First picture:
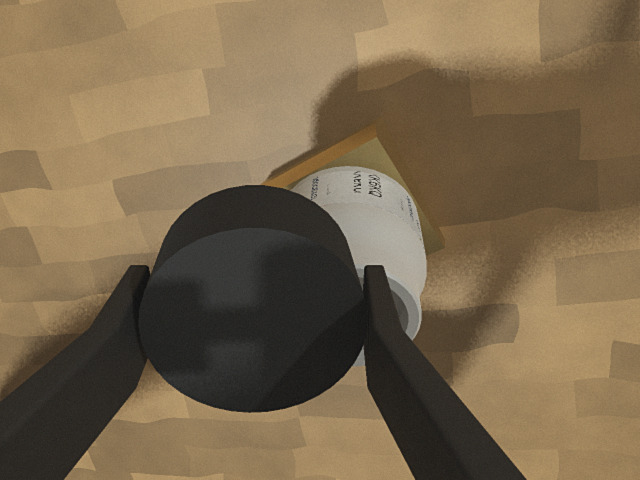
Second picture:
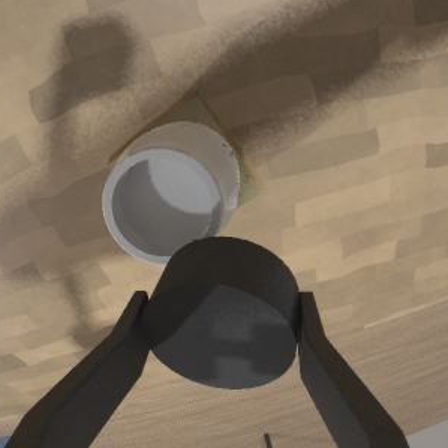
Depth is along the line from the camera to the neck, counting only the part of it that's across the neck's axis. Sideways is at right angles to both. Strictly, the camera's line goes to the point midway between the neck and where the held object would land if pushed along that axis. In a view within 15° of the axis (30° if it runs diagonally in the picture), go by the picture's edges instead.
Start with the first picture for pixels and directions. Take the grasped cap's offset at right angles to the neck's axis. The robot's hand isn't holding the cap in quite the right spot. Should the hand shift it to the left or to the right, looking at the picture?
It should shift it to the right.
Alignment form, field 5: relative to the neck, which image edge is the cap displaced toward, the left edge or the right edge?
Left edge
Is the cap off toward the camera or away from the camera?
toward the camera
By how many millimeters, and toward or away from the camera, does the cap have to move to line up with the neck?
32 mm away from the camera.
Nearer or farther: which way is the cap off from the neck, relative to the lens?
Nearer
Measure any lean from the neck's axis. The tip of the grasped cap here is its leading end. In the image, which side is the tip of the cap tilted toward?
Left
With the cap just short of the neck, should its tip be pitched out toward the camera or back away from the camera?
Out toward the camera
